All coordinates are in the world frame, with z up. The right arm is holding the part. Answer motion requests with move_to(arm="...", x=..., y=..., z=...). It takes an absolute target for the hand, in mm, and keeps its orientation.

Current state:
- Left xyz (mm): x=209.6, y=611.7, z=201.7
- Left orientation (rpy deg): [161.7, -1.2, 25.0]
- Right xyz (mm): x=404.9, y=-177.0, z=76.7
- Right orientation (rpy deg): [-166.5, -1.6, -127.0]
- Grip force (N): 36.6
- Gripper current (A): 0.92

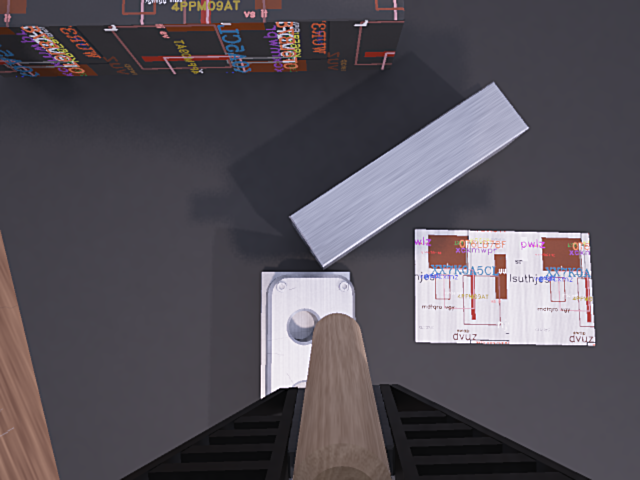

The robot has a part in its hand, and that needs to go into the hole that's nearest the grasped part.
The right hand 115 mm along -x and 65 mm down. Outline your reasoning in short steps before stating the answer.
Now at x=404.9, y=-177.0, z=76.7
Move by x=-115.0, y=0.0, z=-65.0
x: 404.9 - 115.0 = 289.9
y: -177.0 + 0.0 = -177.0
z: 76.7 - 65.0 = 11.7
So: move_to(arm="right", x=289.9, y=-177.0, z=11.7)
